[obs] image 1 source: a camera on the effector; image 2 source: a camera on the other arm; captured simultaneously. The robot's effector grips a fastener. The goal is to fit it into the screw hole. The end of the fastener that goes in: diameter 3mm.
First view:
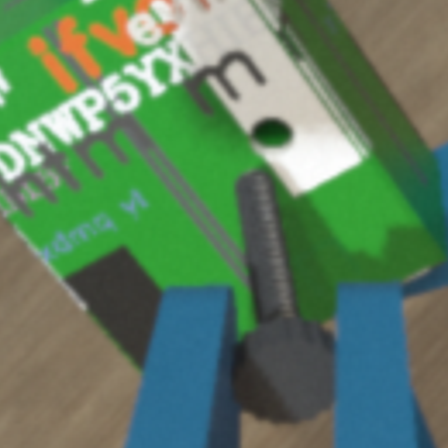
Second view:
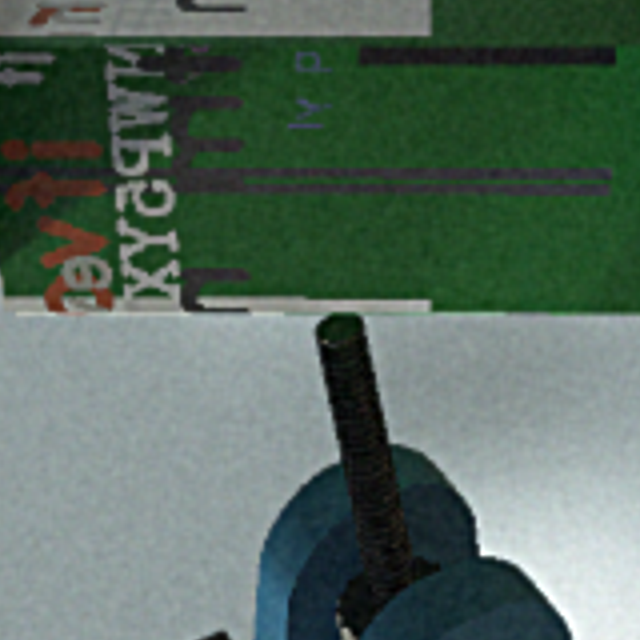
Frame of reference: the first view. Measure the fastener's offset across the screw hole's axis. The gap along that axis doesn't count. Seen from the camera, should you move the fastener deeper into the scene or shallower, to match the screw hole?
Shallower

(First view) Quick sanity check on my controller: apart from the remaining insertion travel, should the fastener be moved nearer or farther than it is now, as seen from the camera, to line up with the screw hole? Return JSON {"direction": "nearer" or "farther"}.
{"direction": "nearer"}

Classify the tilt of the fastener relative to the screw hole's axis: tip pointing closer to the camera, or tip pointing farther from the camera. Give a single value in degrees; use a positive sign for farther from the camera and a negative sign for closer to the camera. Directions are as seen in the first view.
-4.8

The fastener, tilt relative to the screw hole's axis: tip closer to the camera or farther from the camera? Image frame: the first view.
Closer

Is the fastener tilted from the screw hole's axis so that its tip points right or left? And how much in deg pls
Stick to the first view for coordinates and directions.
Left, 9.2°

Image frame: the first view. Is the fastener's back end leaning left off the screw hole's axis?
No
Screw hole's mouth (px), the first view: (271, 137)
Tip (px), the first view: (254, 184)
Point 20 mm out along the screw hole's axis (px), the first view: (259, 289)
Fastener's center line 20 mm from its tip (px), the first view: (287, 374)
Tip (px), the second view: (338, 325)
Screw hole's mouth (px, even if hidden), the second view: (334, 254)
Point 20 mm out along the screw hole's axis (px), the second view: (341, 543)
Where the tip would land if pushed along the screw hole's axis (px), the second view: (336, 240)
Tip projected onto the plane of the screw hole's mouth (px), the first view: (258, 146)
